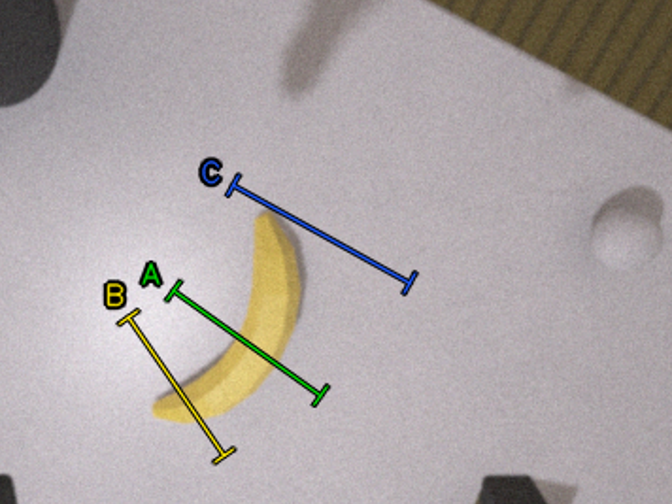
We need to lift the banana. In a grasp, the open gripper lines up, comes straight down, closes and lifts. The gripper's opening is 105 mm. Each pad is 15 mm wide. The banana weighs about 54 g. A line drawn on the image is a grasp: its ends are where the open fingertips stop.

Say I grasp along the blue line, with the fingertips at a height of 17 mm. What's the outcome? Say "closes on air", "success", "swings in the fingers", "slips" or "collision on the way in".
closes on air
